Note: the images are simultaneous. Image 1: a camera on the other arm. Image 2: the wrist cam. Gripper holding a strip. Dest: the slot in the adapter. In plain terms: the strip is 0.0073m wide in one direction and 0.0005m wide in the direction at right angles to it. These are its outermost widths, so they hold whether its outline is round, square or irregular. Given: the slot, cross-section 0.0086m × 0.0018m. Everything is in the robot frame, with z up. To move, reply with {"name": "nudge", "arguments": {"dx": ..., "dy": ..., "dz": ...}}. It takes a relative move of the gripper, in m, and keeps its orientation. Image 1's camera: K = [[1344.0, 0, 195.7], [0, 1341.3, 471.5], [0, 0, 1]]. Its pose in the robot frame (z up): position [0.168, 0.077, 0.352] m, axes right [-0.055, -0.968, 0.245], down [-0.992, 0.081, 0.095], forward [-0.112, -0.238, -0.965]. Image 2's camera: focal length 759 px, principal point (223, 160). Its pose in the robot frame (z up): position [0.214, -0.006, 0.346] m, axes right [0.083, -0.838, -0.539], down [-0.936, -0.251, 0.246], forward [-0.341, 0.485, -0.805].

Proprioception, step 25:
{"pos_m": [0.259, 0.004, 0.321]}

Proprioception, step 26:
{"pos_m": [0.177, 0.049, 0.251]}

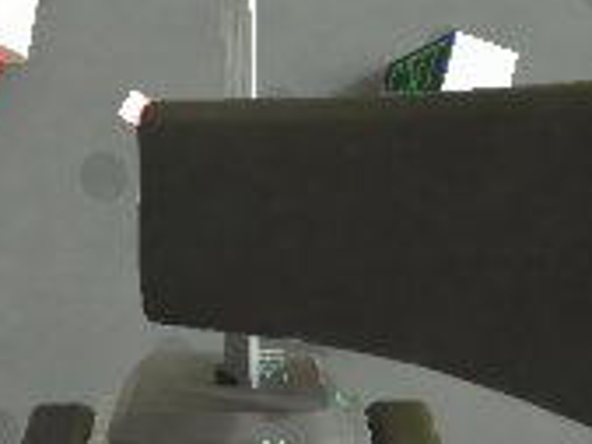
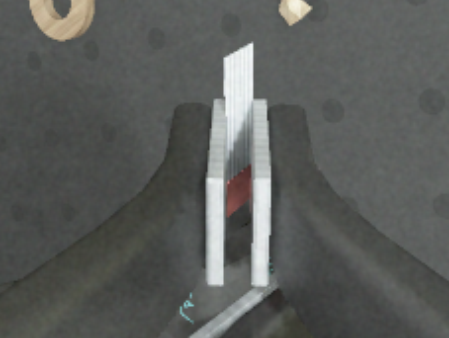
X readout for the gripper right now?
0.177 m

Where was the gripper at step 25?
[0.259, 0.004, 0.321]

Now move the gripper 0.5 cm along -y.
{"name": "nudge", "arguments": {"dx": 0.000, "dy": -0.005, "dz": 0.000}}
